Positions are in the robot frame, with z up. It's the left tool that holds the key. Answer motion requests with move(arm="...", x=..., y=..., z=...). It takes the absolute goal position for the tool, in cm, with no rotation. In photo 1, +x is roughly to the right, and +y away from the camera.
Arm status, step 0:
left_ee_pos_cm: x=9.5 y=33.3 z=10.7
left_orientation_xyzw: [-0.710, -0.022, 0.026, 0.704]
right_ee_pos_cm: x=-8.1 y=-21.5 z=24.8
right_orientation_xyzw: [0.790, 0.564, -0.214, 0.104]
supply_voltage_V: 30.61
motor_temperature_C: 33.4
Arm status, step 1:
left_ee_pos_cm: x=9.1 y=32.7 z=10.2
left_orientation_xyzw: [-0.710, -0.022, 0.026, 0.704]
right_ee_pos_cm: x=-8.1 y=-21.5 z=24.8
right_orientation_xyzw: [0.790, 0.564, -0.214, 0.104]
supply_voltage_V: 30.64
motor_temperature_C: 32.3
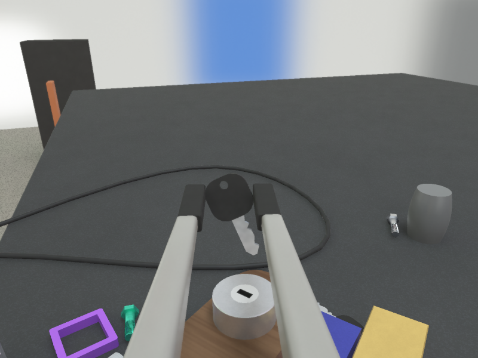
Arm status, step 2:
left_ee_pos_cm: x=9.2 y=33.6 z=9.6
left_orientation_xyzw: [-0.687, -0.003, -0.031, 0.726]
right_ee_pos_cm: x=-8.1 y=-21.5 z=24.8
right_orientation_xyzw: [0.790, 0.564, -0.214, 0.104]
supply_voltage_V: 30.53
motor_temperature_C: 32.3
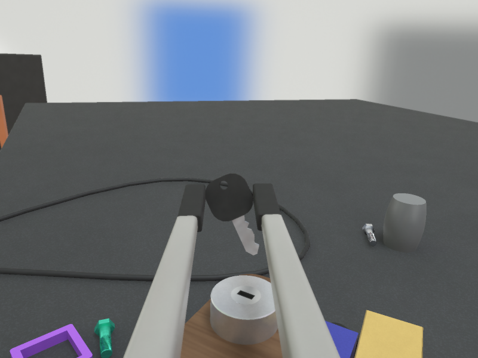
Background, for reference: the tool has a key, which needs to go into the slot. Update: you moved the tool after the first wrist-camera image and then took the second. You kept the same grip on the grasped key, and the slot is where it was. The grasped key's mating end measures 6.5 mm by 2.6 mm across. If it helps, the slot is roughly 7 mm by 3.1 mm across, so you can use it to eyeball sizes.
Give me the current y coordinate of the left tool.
33.6

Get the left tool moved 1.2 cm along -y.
move(arm="left", x=9.2, y=32.4, z=9.6)

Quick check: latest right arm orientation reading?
[0.790, 0.564, -0.214, 0.104]

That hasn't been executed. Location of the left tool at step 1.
x=9.1 y=32.7 z=10.2
